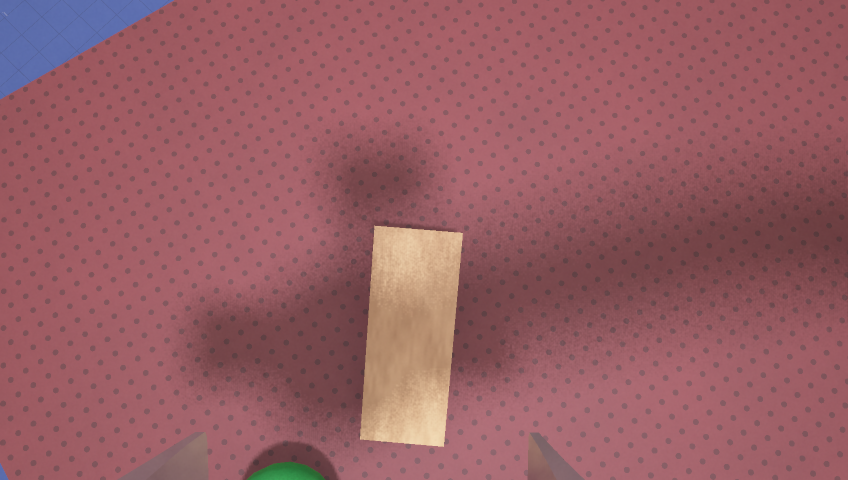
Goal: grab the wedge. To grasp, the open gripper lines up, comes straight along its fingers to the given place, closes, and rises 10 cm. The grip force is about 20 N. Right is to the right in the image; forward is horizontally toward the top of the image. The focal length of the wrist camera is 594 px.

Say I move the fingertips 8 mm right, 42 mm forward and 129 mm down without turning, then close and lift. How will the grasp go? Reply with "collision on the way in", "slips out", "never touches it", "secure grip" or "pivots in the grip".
secure grip
